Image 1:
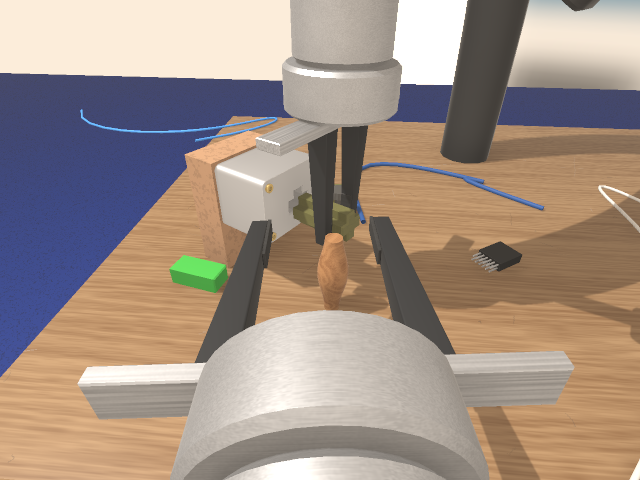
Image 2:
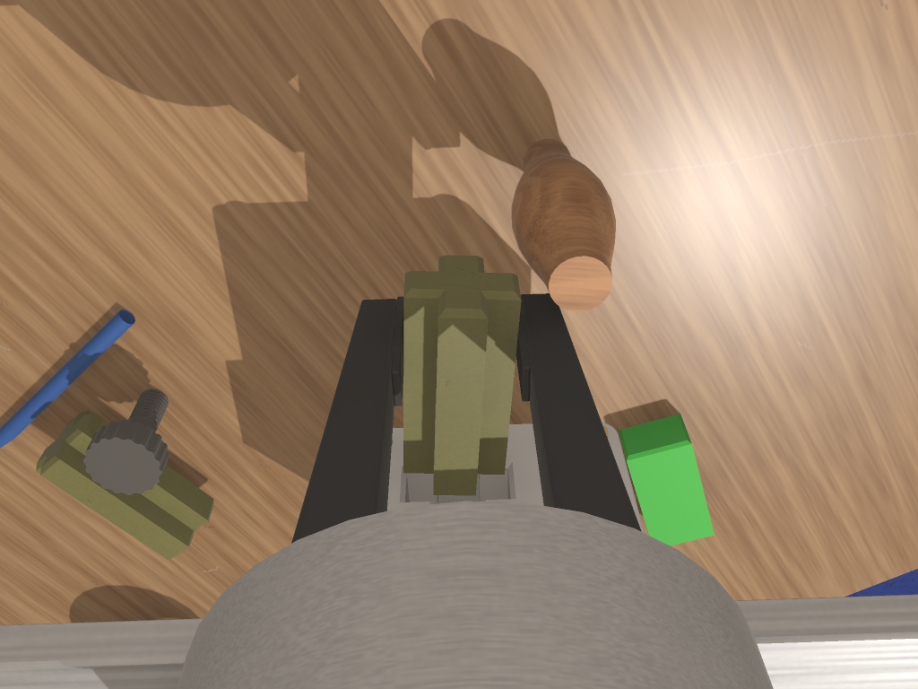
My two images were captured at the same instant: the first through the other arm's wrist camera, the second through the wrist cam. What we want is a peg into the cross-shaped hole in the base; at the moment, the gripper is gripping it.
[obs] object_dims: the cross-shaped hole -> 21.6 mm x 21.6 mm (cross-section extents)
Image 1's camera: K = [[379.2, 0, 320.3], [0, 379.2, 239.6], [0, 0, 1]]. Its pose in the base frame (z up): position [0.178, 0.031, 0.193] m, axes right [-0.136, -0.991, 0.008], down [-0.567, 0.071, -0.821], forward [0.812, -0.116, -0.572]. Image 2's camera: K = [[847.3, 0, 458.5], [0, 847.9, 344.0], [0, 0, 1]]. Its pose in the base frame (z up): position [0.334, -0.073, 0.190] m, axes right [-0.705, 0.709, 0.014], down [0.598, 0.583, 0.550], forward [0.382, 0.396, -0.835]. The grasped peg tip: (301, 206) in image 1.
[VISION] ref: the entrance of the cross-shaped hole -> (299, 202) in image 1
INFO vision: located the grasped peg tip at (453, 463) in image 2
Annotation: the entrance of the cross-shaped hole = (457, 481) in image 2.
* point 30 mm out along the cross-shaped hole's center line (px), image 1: (333, 215)
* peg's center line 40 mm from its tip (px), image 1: (345, 224)
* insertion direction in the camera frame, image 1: [-0.81, -0.34, 0.48]
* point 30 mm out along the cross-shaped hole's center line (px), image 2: (452, 362)
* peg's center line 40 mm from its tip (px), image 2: (461, 303)
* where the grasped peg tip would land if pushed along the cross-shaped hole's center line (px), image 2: (453, 469)
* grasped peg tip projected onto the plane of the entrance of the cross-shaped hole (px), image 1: (299, 206)
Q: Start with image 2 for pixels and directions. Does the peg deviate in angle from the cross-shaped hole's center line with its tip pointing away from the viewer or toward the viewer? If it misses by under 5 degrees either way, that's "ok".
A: ok
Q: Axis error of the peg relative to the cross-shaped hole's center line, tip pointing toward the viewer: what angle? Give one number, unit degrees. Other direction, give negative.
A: -2
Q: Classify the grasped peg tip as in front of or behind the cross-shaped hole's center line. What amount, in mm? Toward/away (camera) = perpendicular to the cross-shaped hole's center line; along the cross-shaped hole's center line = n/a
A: behind, 3.6 mm
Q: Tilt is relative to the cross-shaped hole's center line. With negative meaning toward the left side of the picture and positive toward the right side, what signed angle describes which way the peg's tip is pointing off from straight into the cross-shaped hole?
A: -4°
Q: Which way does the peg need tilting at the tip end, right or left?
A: Right
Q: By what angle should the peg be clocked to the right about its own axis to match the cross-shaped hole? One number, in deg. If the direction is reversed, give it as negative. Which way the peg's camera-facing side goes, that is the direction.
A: 0
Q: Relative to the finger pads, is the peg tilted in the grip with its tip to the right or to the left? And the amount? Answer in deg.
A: left, 4 degrees
